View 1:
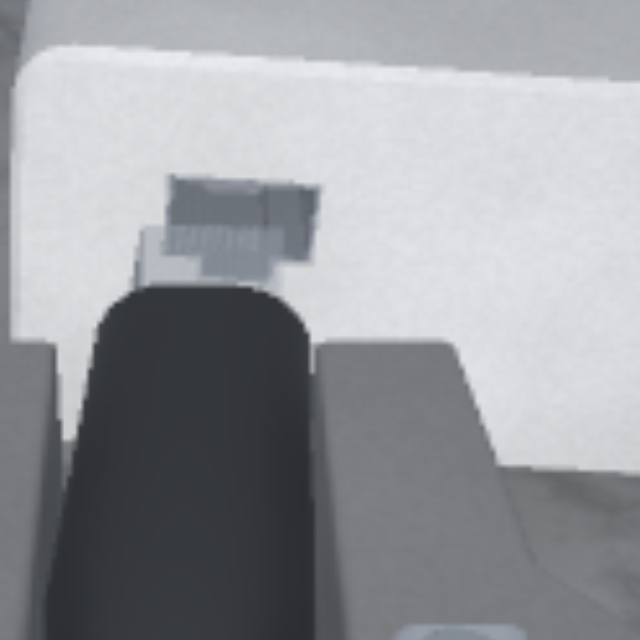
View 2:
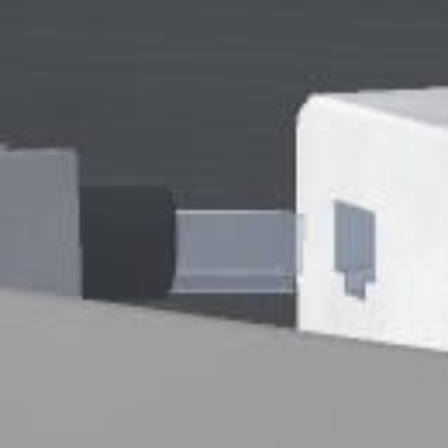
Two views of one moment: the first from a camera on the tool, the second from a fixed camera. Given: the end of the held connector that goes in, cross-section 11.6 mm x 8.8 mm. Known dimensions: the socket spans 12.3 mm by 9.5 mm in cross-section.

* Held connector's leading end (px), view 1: (211, 259)
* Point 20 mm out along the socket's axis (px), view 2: (182, 251)
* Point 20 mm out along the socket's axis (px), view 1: (248, 354)
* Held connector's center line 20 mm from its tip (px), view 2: (115, 241)
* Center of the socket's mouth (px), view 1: (241, 220)
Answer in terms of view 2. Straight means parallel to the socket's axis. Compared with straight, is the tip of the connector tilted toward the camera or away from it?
The tip is tilted 3° toward the camera.
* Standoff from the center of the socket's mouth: 6.6 mm
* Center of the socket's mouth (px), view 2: (354, 241)
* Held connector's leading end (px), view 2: (289, 242)
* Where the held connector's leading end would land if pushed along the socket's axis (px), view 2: (346, 238)
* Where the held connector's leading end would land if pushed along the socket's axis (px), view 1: (211, 218)
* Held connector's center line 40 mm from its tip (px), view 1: (184, 563)
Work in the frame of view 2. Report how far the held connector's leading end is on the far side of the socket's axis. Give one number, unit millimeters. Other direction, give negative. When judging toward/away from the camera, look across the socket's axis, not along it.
2.6
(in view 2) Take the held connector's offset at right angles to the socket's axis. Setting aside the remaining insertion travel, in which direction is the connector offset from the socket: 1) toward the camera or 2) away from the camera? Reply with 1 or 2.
2
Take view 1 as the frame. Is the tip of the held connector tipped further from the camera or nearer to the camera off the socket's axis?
Further
